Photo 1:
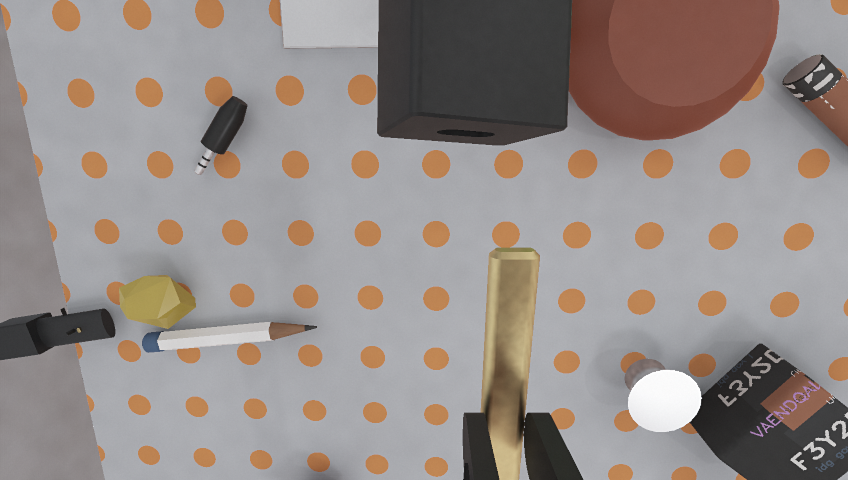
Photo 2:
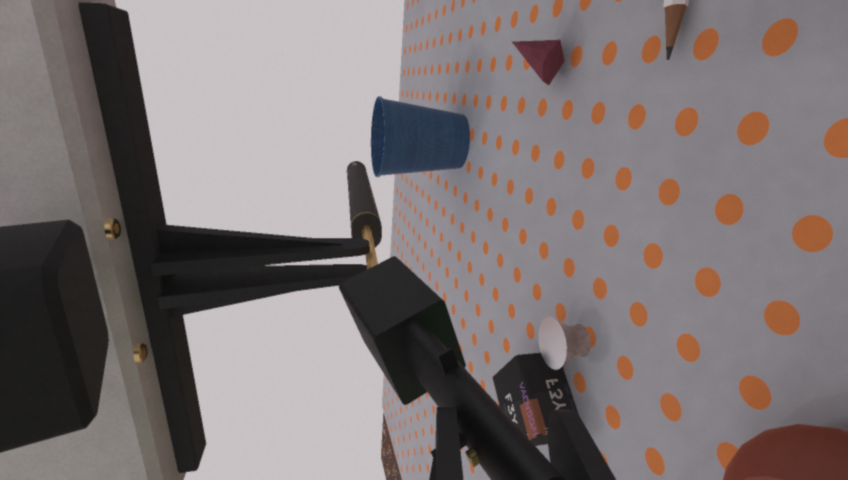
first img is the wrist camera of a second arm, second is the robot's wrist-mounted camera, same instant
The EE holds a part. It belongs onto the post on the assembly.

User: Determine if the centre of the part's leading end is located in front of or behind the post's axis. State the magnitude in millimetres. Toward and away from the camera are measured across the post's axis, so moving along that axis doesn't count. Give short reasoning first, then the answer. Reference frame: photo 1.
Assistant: Photo 1: leading end at x=466, y=133, post at x=514, y=249
Photo 2: leading end at x=380, y=300, post at x=377, y=298
Let g be the gap along the axis, d the offset away from photo 1's camera, and s the offset to the right in photo 1
s ≈ -6.2 mm
In photo 1 it looks 12.2 mm out along the axis: 0.94 g + 0.35 d + 0.02 s = 12.2
In photo 2 it looks 0.4 mm across the axis (right is positive): 0.96 d - 0.28 s = 0.4
Solving: g = 13.6 mm, d = -1.4 mm
=> 1.4 mm in front

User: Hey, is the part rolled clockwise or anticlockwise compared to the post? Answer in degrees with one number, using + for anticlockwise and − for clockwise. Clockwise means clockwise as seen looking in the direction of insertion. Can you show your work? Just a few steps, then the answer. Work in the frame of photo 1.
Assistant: Across its leading end, its midline runs from x=390, y=127 to x=532, y=138
Matched to the post, that would run from x=388, y=131 to x=543, y=135
So it's rolled about 20° anticlockwise
=> +20

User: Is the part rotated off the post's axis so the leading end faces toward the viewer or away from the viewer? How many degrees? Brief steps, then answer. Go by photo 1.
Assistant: If it were straight, the part would be seen about 84° from end-on
It's seen about 99° from end-on
Its tail end leans 99 - 84 = 15° away from the viewer, so its leading end points toward the viewer
=> 15° toward

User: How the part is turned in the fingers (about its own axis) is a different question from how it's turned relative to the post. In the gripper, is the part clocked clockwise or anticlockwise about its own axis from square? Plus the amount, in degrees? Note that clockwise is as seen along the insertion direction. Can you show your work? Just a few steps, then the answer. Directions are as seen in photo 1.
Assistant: Across its leading end, its midline runs from x=390, y=127 to x=532, y=138
Square in the fingers, that would run from x=388, y=131 to x=543, y=135
So it's rolled about 19° anticlockwise
=> 19° anticlockwise

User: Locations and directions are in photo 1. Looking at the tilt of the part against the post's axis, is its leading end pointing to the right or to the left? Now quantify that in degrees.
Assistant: 1° right

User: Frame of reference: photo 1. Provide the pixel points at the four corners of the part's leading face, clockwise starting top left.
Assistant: x=375, y=137, x=411, y=114, x=571, y=129, x=502, y=146

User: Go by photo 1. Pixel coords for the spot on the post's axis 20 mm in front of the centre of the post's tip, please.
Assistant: x=527, y=71

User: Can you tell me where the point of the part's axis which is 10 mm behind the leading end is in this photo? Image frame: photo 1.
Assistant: x=468, y=38

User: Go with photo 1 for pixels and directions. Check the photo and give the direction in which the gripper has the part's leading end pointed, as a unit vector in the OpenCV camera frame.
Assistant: [-0.02, 1.00, 0.07]

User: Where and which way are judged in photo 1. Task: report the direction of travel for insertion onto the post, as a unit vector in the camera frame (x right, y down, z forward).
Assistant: [0.00, 0.94, 0.34]

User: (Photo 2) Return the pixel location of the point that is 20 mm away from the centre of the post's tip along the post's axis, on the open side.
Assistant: x=385, y=341

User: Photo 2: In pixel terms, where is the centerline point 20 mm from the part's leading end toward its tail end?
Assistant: x=419, y=349

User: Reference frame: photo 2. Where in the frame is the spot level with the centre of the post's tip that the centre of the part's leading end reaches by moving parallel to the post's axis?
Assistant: x=375, y=274

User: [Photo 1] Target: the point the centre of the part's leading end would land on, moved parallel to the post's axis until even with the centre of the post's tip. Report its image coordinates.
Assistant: x=462, y=251

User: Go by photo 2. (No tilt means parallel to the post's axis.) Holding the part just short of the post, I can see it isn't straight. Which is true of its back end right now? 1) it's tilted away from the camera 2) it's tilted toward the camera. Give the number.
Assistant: 1

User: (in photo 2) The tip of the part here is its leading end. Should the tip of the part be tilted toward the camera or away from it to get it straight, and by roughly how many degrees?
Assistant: Away from the camera, 3°
